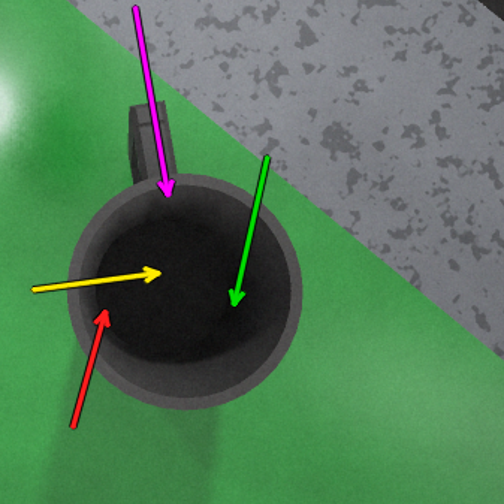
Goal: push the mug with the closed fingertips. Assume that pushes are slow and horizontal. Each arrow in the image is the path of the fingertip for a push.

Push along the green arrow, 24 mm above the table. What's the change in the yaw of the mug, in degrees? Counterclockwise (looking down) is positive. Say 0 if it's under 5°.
-31

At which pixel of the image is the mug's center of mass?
(166, 271)

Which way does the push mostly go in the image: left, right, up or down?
down

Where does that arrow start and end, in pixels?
From (267, 157) to (234, 303)
